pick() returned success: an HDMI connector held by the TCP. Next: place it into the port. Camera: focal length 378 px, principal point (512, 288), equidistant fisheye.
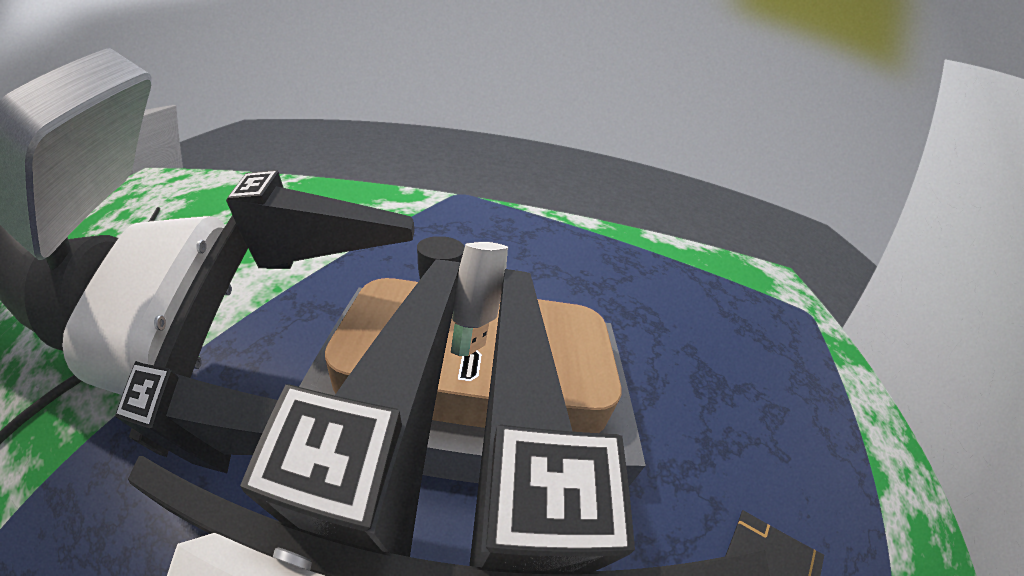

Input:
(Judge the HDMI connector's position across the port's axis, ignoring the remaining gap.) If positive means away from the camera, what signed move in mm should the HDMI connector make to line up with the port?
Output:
+15 mm
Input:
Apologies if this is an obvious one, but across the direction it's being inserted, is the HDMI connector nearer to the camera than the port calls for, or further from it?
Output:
nearer
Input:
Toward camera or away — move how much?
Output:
15 mm away from the camera.
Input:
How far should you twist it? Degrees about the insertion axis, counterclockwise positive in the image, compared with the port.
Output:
+25.0
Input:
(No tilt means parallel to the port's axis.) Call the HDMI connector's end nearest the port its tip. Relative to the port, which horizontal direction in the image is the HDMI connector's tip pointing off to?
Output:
Left
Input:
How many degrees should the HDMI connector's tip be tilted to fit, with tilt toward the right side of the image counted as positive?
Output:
2.8°
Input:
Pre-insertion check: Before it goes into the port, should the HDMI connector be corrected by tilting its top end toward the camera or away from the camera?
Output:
Its top end should be tilted 18.4° toward the camera.
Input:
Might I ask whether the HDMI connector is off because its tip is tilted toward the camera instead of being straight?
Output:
Yes
